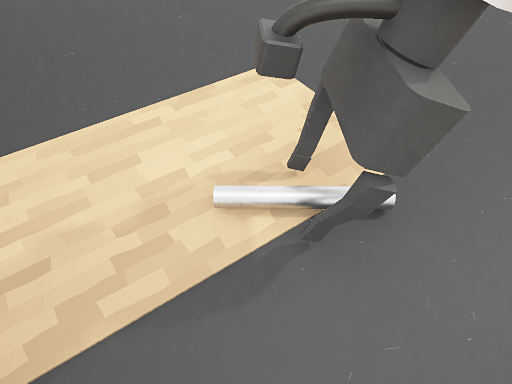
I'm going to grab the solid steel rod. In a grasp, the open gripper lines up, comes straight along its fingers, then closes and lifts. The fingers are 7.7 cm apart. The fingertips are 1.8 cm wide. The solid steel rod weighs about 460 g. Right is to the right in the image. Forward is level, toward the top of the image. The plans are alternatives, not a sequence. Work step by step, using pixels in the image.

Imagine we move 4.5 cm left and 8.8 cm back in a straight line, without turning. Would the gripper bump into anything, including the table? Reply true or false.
Path of the gripper's tip: (301, 199) to (253, 287)
Height above the table: 0.8 cm to 0.8 cm
After 3.1 cm, a finger hits the solid steel rod at (274, 188).
Answer: true

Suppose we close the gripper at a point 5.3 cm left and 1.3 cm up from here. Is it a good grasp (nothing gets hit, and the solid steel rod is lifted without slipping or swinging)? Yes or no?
Open fingertips: (243, 160) and (247, 224)
Their height above the table: 2.1 cm
Way in: clear.
The fingers overlap it by 0.4 cm from their tips.
They meet a corner or a slope.
That's too steep for friction to hold.
Answer: No

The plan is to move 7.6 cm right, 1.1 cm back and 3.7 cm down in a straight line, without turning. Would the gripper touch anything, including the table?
Path of the gripper's tip: (301, 199) to (375, 232)
Height above the table: 0.8 cm to -2.9 cm
After 1.2 cm, a finger hits the table at (331, 246).
Answer: Yes

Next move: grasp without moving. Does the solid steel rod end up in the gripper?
Open fingertips: (295, 170) and (309, 233)
Their height above the table: 0.8 cm
Way in: clear.
The fingers overlap it by 1.8 cm from their tips.
Width at the pads: 2.2 cm
Once gripped, the pads press on it about 5° from head-on.
Weight: about 460 g
Center of mass: (302, 197)
The pads can hold that.
Answer: Yes.

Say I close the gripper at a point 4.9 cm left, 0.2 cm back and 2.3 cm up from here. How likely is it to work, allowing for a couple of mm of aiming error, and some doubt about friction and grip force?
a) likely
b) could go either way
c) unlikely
Open fingertips: (246, 153) and (251, 218)
Their height above the table: 3.1 cm
Way in: clear.
Between the pads: nothing. They close 0.8 cm short of it.
Answer: c

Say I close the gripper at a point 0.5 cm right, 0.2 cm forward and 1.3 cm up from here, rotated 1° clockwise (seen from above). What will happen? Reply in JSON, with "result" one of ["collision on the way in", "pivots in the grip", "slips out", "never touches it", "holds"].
Open fingertips: (302, 159) and (316, 222)
Their height above the table: 2.1 cm
Way in: clear.
The fingers overlap it by 0.4 cm from their tips.
They meet a corner or a slope.
That's too steep for friction to hold.
Answer: {"result": "slips out"}
